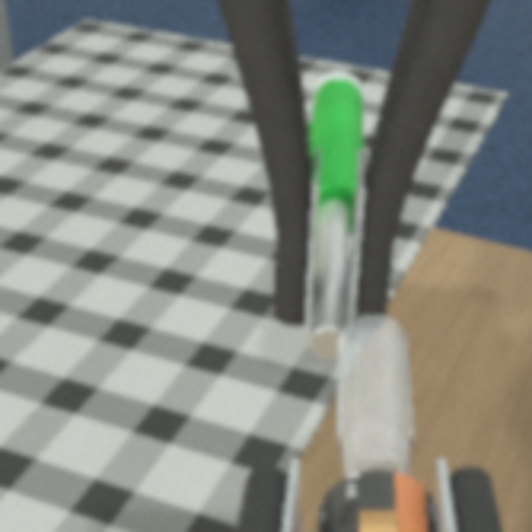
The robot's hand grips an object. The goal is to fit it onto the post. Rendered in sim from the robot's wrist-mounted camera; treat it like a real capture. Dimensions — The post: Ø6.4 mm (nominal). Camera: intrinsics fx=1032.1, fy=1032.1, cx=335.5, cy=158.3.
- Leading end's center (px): (373, 341)
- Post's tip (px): (328, 344)
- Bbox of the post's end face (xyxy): [311, 330, 345, 358]
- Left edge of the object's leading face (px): (339, 341)
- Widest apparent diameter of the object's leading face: 67 px
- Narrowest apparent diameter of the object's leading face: 55 px
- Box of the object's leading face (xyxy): [339, 313, 406, 369]
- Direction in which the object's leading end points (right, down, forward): [0.02, -0.42, 0.91]
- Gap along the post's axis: 3.1 mm
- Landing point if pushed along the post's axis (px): (372, 330)
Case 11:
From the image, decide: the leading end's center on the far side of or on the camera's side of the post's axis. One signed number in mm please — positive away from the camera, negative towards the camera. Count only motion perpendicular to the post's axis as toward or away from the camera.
-2.7
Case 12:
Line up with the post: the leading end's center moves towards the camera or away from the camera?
Away
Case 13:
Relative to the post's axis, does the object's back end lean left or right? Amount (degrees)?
0 degrees
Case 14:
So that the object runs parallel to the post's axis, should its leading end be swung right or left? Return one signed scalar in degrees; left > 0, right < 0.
0
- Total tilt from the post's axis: 0 degrees
